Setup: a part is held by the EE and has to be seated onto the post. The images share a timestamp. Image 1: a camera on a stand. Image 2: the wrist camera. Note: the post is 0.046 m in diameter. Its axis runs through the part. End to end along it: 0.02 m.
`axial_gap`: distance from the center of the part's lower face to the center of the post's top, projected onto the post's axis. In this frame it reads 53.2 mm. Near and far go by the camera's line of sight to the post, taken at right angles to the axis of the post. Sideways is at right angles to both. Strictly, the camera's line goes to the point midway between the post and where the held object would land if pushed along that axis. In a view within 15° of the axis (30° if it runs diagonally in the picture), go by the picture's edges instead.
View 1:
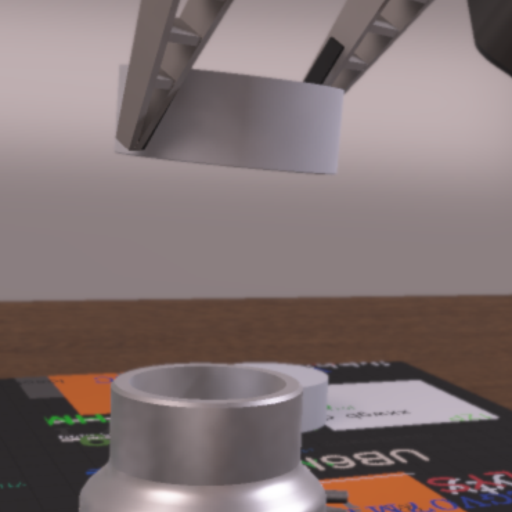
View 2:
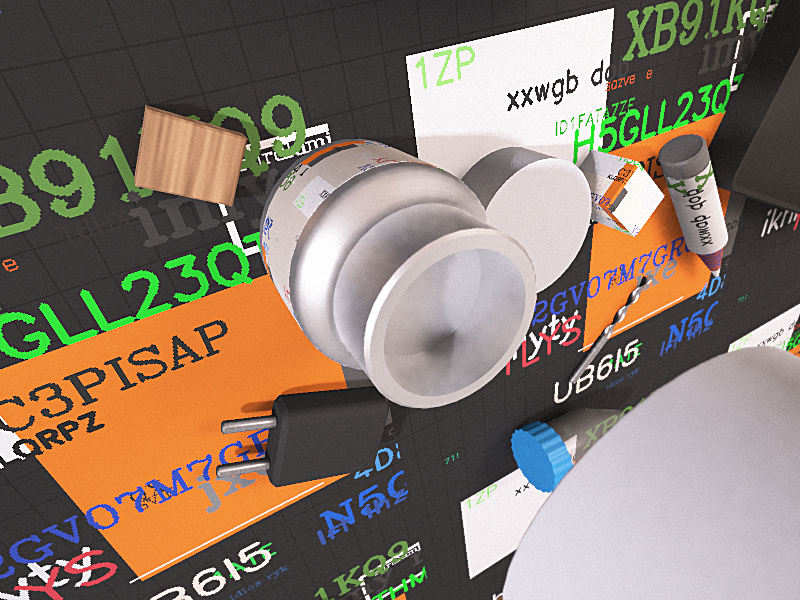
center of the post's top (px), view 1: x=208, y=381
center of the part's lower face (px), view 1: x=227, y=163
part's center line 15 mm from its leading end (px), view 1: x=232, y=98
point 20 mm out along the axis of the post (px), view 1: x=210, y=300
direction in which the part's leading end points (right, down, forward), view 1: [-0.10, 0.98, 0.15]
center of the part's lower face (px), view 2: x=659, y=506
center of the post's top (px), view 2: x=459, y=327
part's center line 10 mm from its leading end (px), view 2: x=729, y=572
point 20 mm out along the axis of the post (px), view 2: x=516, y=376
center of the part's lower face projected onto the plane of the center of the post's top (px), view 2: x=449, y=321
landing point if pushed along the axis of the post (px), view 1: x=220, y=383
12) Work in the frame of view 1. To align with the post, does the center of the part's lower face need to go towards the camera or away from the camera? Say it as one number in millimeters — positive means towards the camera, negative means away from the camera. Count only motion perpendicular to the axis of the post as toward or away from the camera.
-1.8
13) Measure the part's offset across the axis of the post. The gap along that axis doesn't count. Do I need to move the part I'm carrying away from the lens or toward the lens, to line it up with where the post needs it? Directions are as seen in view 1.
I need to move it away from the lens.
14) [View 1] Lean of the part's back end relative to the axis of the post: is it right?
yes
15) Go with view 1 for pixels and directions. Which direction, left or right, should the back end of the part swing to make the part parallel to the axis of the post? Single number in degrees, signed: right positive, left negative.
-2
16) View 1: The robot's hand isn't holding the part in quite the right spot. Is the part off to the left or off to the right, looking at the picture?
It's off to the right.
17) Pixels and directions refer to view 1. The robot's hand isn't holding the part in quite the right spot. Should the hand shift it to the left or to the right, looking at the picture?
It should shift it to the left.
